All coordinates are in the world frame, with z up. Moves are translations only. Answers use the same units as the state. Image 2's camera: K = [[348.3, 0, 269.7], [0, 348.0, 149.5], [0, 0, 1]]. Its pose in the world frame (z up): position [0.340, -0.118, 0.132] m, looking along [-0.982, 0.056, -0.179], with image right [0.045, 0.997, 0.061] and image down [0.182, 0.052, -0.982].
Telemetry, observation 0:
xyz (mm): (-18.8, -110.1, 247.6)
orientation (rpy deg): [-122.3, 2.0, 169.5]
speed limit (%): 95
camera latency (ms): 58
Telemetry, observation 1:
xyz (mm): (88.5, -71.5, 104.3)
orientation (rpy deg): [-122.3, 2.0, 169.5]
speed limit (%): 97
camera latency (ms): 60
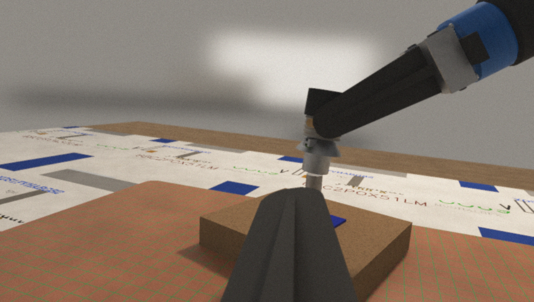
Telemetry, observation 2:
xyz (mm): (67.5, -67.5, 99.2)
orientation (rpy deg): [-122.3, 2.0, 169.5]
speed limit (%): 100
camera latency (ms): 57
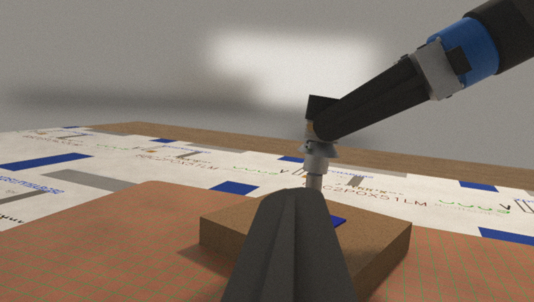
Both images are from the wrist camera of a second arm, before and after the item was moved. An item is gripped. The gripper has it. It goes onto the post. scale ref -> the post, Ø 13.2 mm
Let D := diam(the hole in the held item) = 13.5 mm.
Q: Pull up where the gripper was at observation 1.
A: (88.5, -71.5, 104.3)

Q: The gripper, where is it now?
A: (67.5, -67.5, 99.2)

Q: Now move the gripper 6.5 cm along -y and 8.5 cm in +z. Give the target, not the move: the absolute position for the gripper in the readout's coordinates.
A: (67.5, -132.5, 184.2)
